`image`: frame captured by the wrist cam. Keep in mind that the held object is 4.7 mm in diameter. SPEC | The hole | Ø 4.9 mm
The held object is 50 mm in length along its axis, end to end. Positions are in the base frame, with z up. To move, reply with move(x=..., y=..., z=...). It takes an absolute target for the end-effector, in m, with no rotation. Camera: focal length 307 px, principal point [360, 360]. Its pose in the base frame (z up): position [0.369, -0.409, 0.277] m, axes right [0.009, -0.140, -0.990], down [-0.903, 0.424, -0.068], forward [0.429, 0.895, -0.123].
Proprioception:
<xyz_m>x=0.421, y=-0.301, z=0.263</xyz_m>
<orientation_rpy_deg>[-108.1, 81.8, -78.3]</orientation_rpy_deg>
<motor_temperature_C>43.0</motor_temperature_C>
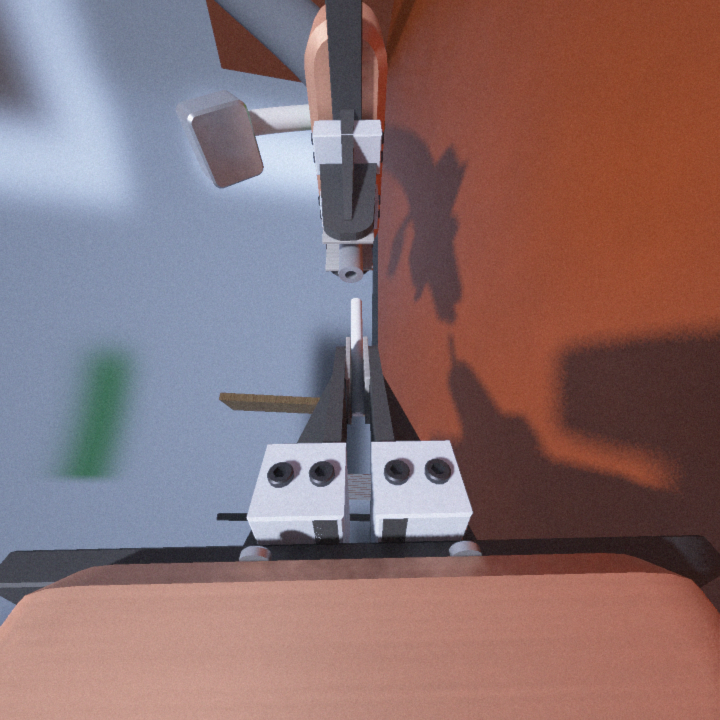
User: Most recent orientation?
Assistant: [-108.1, 81.8, -78.3]
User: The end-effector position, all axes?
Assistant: x=0.421, y=-0.301, z=0.263
